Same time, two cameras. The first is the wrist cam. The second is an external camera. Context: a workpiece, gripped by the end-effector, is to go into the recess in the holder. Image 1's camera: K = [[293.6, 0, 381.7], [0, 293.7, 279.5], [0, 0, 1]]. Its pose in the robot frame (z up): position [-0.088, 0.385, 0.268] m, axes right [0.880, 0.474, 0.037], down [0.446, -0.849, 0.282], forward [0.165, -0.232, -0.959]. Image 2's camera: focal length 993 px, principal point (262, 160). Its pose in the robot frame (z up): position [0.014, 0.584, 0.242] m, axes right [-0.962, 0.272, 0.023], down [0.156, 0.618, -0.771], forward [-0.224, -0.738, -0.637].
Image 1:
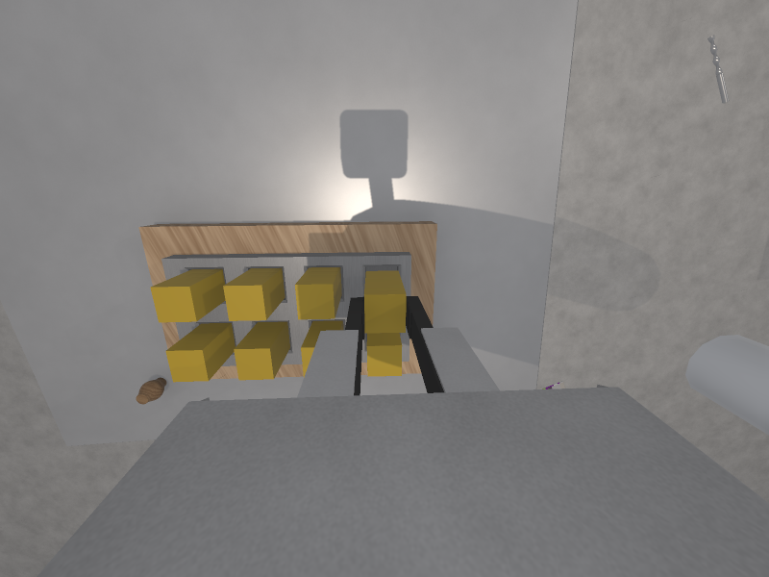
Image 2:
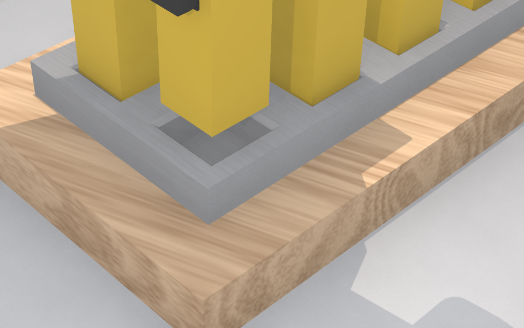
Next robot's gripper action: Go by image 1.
It's lined up and straight, so slide it straight in.
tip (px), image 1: (382, 286)
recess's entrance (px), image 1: (382, 283)
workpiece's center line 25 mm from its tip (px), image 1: (383, 297)
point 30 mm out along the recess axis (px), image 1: (383, 295)
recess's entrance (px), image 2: (214, 124)
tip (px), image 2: (214, 104)
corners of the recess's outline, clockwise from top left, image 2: (157, 122), (217, 90), (271, 125), (212, 160)
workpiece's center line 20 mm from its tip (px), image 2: (214, 52)
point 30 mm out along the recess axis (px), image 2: (214, 48)
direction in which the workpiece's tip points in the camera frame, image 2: [-0.03, 0.77, 0.63]
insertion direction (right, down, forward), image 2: [-0.02, 0.77, 0.64]
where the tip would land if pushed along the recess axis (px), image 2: (214, 124)
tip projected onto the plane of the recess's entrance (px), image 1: (382, 283)
